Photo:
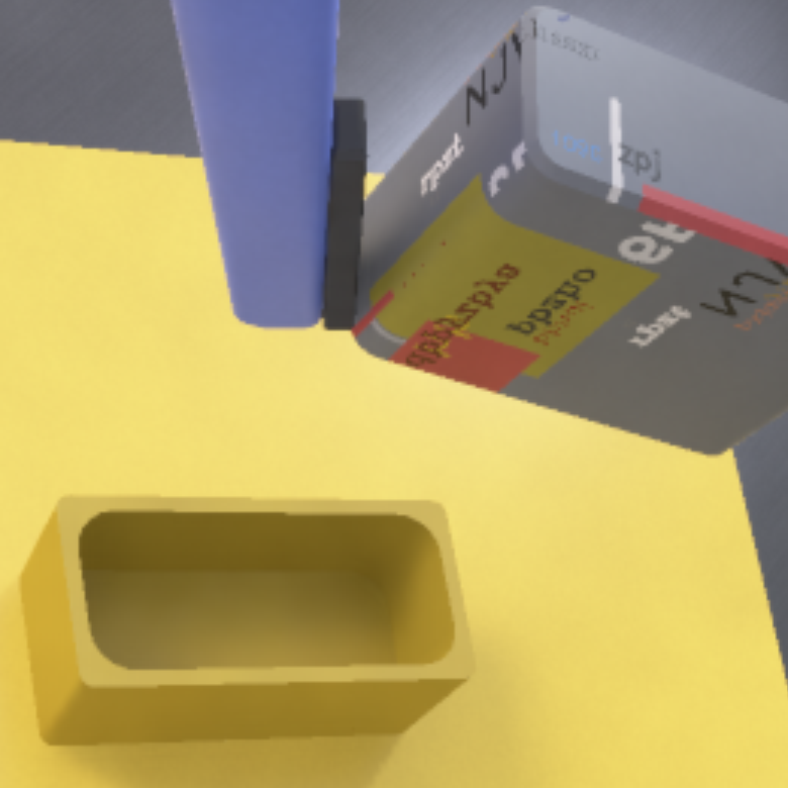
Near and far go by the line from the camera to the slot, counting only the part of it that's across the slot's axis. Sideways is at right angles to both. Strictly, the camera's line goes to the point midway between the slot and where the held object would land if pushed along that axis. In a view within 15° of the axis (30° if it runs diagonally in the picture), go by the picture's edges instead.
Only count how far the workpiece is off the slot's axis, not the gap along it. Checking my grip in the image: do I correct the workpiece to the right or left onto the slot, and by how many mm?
Left, 4 mm

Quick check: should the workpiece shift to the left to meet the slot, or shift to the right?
It should shift to the left.

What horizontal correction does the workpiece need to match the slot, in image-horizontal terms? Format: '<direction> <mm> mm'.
left 4 mm

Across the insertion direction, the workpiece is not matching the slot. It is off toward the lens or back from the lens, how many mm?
Back from the lens, 6 mm.

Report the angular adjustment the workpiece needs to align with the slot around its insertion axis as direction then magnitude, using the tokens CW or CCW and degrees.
CCW 10

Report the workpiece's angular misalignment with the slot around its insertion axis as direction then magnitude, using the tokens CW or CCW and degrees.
CW 10

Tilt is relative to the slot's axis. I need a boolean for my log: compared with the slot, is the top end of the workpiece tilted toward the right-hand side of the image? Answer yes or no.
yes

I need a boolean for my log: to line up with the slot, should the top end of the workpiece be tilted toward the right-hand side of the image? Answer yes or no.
no
